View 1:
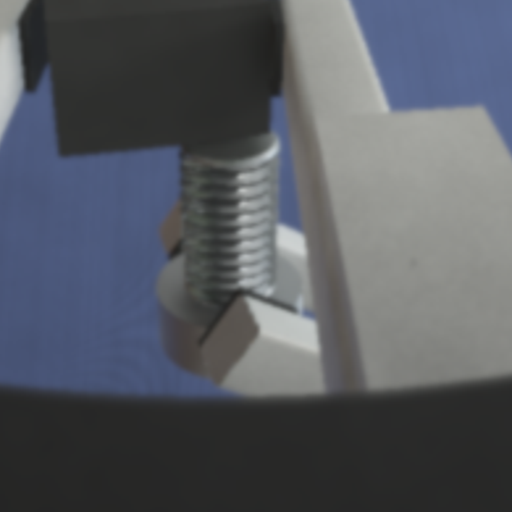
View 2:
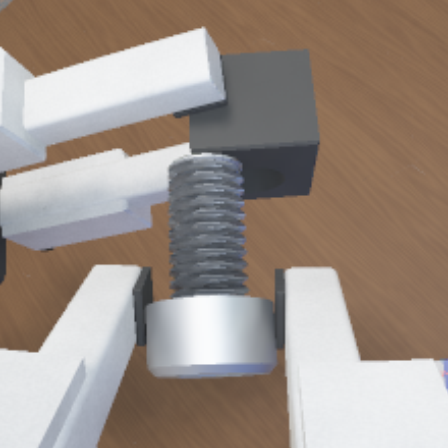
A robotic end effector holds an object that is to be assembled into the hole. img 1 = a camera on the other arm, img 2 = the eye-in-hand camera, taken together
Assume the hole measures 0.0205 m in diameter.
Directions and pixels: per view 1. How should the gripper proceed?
Move the object 17.8 mm to the left and 8.3 mm away from the viewer. Then push it straight in.
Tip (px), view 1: [228, 138]
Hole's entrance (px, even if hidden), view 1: [138, 117]
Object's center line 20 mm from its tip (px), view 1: [229, 222]
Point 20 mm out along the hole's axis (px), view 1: [143, 199]
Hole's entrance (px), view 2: [249, 181]
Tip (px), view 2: [205, 166]
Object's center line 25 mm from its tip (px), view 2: [208, 260]
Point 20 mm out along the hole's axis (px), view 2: [254, 249]
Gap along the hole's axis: 1.0 mm
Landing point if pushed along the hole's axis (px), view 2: [204, 162]
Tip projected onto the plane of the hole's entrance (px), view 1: [228, 134]

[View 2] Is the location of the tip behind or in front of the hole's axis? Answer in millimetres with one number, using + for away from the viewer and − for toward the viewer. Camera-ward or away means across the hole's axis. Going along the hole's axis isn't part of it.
-15.7

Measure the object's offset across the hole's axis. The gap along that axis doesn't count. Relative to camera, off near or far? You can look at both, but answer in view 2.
Near
